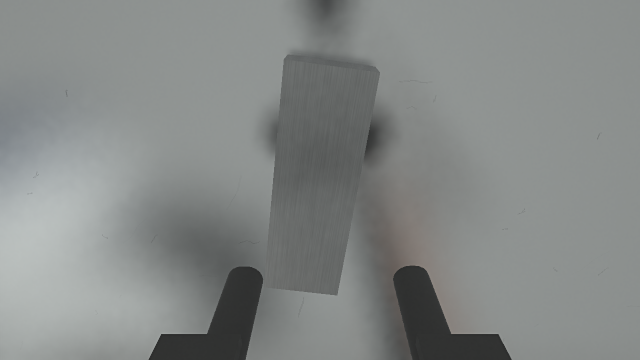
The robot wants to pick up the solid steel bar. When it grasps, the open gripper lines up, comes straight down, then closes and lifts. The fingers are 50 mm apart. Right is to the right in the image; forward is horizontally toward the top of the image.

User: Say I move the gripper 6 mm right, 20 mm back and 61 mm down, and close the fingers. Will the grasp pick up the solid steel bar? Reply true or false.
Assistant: false

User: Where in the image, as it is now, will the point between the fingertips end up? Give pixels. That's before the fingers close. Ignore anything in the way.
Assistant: (337, 235)

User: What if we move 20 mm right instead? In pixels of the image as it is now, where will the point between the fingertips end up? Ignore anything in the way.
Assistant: (380, 279)

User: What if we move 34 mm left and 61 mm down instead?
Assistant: (264, 203)

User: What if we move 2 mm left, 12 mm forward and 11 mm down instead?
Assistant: (323, 236)

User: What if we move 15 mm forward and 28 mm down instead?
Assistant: (327, 209)

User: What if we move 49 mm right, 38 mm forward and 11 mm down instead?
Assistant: (460, 177)
